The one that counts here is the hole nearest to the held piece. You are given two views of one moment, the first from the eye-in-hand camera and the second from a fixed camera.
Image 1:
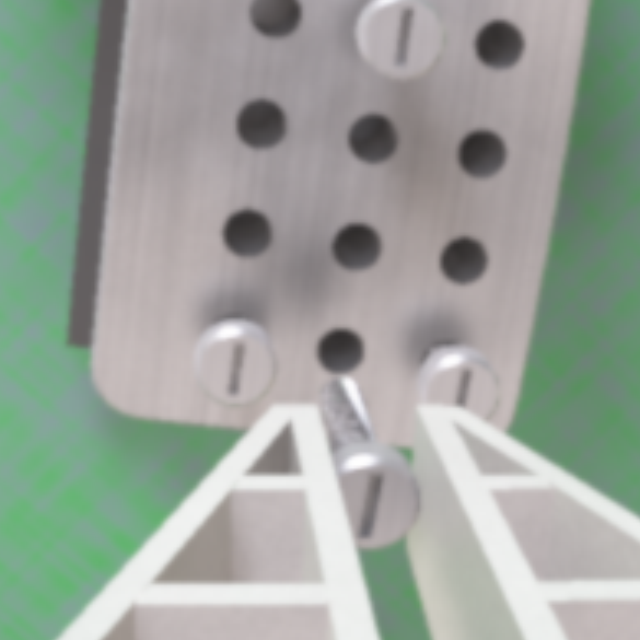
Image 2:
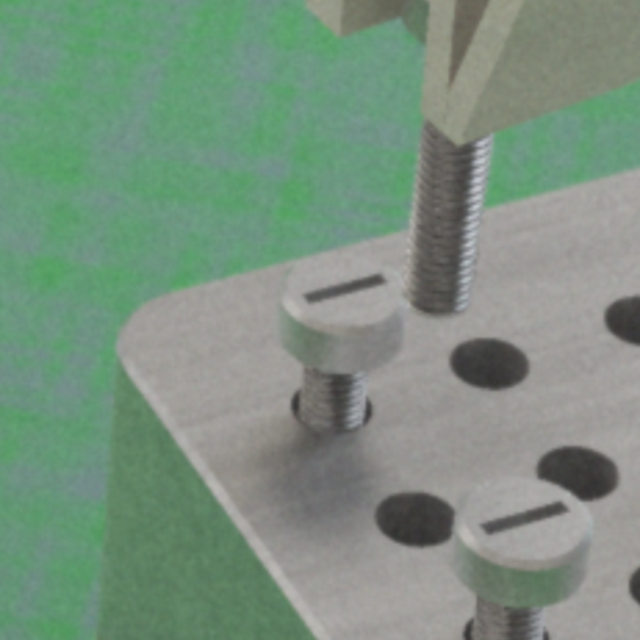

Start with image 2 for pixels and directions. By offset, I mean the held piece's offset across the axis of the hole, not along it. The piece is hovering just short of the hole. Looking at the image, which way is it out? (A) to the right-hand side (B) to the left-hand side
B

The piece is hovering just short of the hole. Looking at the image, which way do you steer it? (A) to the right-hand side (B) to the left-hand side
A

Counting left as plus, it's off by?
0.7 mm

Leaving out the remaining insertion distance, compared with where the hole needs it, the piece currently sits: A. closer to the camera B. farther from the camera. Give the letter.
B

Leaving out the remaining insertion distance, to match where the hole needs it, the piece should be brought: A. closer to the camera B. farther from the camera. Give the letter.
A

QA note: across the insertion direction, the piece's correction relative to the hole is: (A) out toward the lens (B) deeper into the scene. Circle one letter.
A
